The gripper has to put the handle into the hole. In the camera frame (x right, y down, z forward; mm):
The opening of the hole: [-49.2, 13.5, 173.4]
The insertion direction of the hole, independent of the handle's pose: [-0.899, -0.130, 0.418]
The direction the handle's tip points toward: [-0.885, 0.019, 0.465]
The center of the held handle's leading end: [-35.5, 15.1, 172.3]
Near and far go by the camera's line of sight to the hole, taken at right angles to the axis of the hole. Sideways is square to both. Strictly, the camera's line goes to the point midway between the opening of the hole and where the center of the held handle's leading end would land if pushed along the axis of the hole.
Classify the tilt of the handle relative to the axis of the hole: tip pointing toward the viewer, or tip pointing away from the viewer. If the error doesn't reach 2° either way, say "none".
Away

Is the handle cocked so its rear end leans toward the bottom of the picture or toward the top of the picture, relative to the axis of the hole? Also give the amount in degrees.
Up, 7.8°

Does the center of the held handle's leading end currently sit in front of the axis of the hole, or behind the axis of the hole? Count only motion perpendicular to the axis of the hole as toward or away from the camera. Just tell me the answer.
Behind

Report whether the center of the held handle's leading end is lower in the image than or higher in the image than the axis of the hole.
Higher
